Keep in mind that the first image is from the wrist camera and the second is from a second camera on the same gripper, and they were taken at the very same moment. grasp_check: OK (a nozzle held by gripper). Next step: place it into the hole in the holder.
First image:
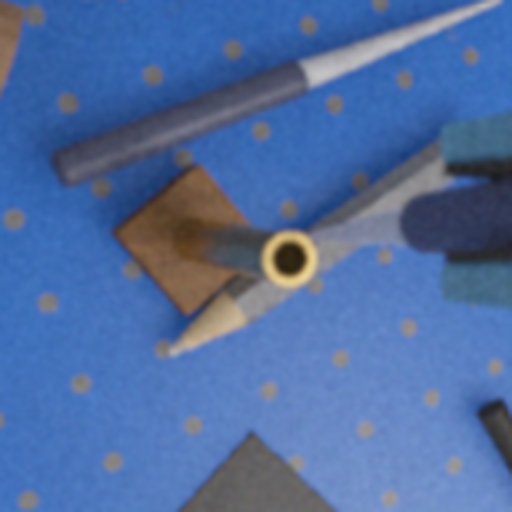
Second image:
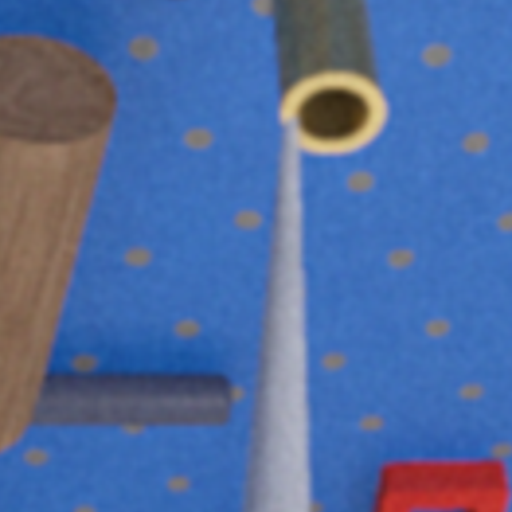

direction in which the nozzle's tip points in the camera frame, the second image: [0.00, -0.69, 0.73]
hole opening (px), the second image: (333, 114)
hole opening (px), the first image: (290, 259)
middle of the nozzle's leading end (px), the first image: (310, 237)
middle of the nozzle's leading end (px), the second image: (290, 122)
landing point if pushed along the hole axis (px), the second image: (288, 97)
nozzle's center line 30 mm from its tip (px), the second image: (278, 429)
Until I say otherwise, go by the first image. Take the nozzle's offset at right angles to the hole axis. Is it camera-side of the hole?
No.
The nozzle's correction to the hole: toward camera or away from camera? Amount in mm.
Toward camera, 2 mm.
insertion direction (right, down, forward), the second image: [-0.10, -0.62, 0.78]
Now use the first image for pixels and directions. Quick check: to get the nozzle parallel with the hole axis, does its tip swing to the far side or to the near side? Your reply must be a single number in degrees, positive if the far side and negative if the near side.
-6
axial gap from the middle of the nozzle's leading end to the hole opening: 3 mm
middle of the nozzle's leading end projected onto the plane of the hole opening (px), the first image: (303, 236)
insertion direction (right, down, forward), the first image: [-0.49, -0.09, 0.87]
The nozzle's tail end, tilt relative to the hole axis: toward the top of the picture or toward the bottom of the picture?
up
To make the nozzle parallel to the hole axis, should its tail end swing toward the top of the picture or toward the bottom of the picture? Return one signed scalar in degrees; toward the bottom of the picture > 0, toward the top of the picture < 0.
+4
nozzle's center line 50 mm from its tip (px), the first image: (417, 224)
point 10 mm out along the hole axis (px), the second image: (343, 193)
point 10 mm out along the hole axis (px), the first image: (312, 263)
